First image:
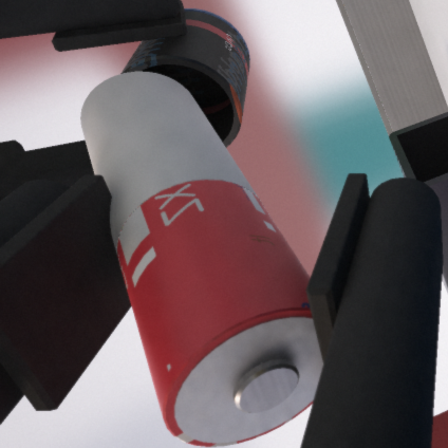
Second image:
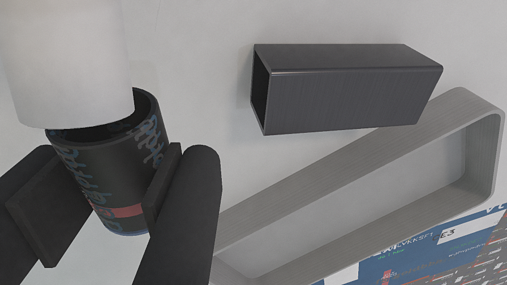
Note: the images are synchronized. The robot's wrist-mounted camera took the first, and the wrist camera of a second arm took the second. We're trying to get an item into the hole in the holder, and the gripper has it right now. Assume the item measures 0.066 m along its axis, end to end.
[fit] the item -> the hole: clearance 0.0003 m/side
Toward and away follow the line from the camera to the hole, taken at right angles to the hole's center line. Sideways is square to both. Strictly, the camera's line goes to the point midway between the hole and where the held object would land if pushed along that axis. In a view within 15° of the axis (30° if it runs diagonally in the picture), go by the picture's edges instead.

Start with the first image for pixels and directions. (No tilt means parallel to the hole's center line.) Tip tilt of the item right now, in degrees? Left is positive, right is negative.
+18°

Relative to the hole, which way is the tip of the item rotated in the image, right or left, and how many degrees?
Left, 18 degrees
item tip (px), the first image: (143, 119)
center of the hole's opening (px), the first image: (179, 112)
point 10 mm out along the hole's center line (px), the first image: (169, 137)
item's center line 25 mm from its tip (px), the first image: (175, 187)
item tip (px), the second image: (81, 114)
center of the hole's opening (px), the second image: (104, 112)
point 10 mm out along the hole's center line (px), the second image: (84, 67)
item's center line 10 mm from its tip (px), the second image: (70, 58)
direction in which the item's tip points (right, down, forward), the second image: [-0.04, 0.93, 0.38]
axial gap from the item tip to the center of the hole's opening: 3.3 mm
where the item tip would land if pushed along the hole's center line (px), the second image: (88, 128)
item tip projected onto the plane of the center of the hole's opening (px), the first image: (146, 111)

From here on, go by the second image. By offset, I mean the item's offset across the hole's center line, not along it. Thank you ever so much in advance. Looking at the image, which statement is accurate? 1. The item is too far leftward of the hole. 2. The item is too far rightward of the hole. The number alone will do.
1

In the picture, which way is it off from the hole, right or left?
left

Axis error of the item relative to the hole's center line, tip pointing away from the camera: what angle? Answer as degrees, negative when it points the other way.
-15

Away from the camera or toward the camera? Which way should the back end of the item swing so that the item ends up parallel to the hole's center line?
toward
